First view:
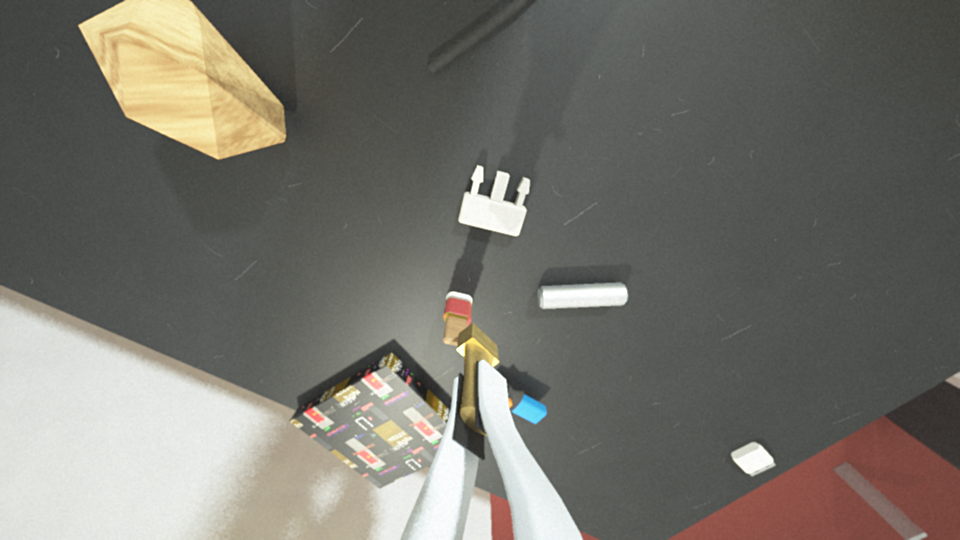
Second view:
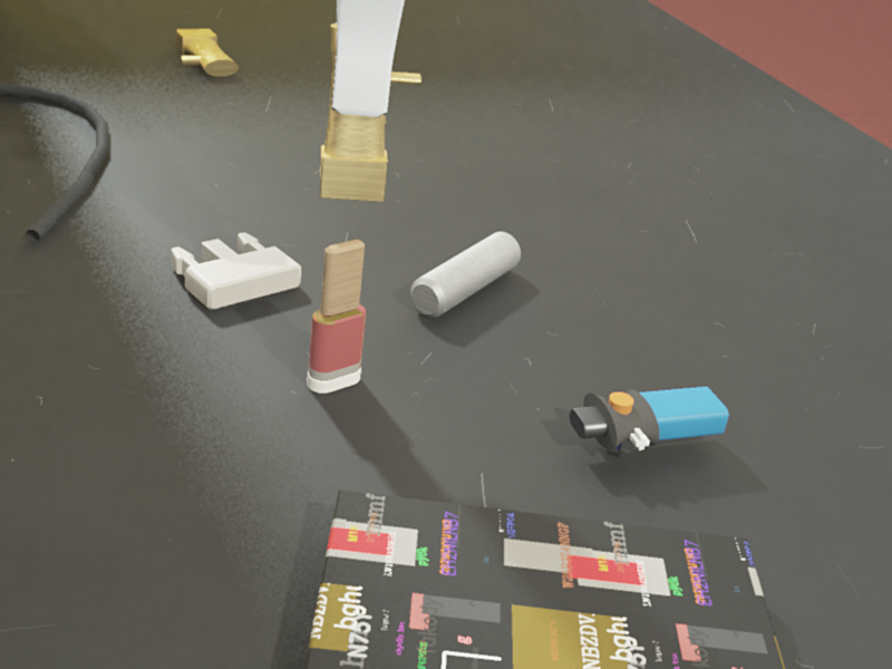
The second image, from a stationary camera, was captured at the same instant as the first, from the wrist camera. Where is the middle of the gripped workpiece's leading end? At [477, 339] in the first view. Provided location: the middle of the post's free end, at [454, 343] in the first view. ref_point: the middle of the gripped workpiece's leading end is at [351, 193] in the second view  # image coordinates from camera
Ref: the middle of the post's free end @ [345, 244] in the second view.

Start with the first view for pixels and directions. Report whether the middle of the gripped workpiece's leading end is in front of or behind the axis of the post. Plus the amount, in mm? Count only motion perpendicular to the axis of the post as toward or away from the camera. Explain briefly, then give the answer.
The first view: leading end at [477, 339], post at [454, 343]
The second view: leading end at [351, 193], post at [345, 244]
Let g be the gap along the axis, d the offset away from the first view's camera, and s the offset to the right in the first view
s ≈ 13.4 mm
In the first view it looks -3.2 mm out along the axis: 0.62 g + 0.78 d - 0.04 s = -3.2
In the second view it looks 16.8 mm out along the axis: 0.89 g - 0.3 d + 0.33 s = 16.8
Solving: g = 10.1 mm, d = -11.4 mm
=> In front, 11.4 mm
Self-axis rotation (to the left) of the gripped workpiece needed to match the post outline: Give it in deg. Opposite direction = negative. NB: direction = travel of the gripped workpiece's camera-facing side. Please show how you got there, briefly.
Across its leading end, its midline runs from [470, 345] to [485, 334]
Matched to the post, that would run from [475, 347] to [480, 331]
So it's rolled about 34° to the right
=> 34
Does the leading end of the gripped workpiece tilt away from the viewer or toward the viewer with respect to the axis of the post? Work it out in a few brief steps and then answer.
Leading end at [477, 339]
10 mm back along its center line: [478, 351]
If it were straight, that would be at [477, 351]
The difference has a component of 0.4 px toward the viewer
At about 1.5 px/mm, that's 0.4 / 1.5 = 0.3 mm
Its back end leans asin(0.3 / 10) = 2° that way, so its leading end points away from the viewer
=> Away
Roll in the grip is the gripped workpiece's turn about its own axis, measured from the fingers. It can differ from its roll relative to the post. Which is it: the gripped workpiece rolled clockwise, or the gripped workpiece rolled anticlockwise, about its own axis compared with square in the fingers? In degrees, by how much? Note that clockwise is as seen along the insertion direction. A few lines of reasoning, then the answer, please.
Across its leading end, its midline runs from [470, 345] to [485, 334]
Square in the fingers, that would run from [470, 345] to [485, 334]
So it's rolled about 0°
=> 0 deg
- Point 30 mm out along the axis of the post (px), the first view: [450, 380]
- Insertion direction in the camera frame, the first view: [-0.01, -0.42, 0.91]
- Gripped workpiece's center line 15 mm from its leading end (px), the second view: [354, 150]
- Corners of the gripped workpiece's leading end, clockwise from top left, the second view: [319, 185], [382, 189], [384, 202], [319, 198]
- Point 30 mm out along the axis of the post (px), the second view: [352, 156]
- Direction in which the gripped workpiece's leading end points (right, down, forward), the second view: [-0.11, 0.87, 0.49]
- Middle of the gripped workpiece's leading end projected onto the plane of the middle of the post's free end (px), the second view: [349, 221]
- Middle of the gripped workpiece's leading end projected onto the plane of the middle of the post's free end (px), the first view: [477, 329]
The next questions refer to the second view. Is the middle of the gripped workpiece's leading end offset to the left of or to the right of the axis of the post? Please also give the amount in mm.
Right, 0.6 mm
